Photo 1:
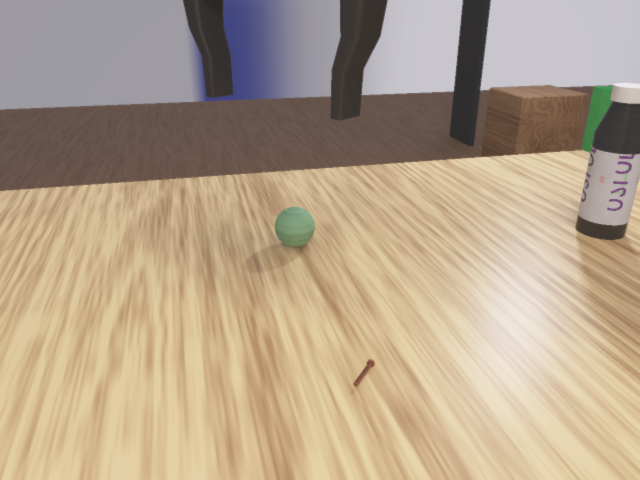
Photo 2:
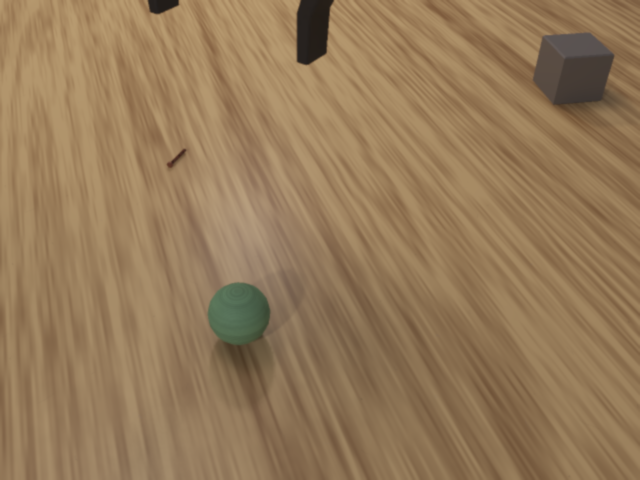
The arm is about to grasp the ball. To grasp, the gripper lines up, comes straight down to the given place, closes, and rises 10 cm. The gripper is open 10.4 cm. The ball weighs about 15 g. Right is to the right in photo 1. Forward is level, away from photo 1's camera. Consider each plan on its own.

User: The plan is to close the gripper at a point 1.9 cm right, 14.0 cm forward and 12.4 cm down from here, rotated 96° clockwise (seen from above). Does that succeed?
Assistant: No

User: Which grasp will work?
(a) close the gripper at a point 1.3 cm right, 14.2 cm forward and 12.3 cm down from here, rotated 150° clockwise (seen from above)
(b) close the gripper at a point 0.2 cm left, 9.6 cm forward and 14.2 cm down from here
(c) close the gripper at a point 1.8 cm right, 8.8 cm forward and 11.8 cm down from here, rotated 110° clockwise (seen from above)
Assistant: (b)

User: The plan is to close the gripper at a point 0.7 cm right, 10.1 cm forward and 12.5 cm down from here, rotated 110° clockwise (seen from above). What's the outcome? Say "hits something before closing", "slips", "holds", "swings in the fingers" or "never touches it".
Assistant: holds
